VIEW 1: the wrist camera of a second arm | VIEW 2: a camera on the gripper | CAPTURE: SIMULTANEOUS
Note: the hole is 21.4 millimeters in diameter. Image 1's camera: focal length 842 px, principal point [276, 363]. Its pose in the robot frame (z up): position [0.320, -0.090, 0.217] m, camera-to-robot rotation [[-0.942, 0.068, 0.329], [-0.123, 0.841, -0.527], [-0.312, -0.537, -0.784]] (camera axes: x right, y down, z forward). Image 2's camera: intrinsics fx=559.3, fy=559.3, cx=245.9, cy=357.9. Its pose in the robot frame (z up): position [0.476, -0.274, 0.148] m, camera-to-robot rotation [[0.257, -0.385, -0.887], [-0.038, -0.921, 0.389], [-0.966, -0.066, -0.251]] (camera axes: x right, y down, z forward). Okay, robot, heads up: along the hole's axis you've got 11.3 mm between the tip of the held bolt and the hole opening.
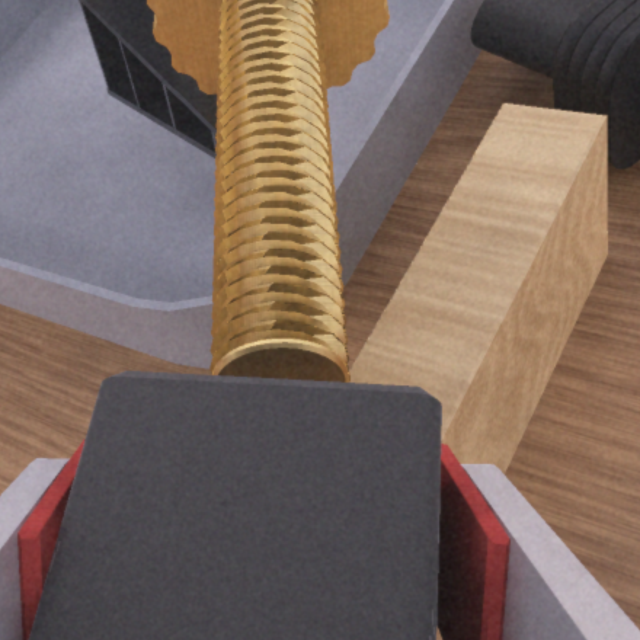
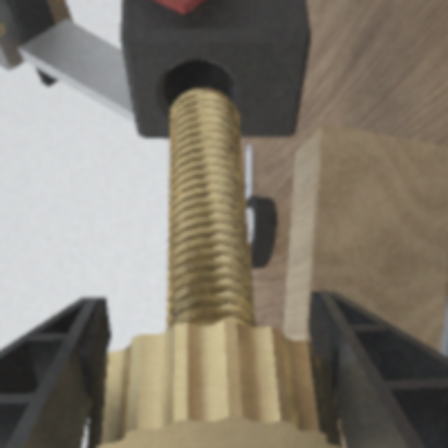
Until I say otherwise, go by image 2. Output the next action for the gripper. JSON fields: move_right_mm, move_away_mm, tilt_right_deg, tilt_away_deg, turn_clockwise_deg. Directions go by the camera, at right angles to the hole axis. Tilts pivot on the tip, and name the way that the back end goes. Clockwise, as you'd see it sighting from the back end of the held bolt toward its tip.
{"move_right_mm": -1.4, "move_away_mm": 2.5, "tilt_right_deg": 0, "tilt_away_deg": 9, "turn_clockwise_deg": 0}
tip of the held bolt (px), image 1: [280, 384]
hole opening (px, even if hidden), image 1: [287, 453]
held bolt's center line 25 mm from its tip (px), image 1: [276, 249]
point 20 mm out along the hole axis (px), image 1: [304, 329]
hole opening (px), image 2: [198, 96]
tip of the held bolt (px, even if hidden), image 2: [204, 118]
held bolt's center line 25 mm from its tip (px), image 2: [206, 178]
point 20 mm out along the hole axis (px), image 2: [200, 148]
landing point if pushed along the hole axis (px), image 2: [203, 89]
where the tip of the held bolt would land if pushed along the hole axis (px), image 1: [270, 457]

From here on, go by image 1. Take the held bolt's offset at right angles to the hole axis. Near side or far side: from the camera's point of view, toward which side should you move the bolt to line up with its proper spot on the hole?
Near side

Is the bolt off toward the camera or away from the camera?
away from the camera
